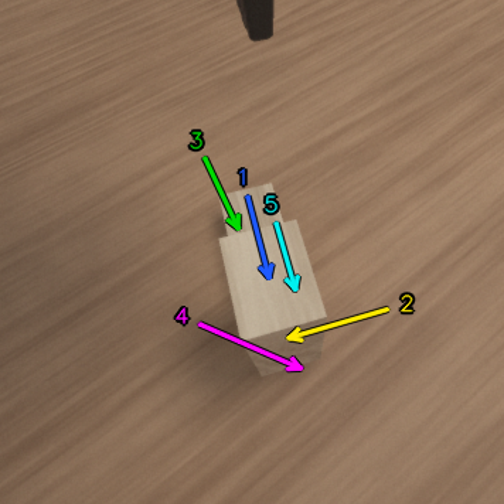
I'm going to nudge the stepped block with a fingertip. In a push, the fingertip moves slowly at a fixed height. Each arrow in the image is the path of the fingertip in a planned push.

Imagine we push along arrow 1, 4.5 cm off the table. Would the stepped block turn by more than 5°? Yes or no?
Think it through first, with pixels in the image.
The push goes from (247, 196) to (269, 277).
In the image, it goes mostly down.
The center of mass is at (271, 287). Projected to the push's height, it's at (268, 272).
The push's line passes through the center of mass.
Pushing down, through the center of mass, slides it with almost no turn.
Answer: No
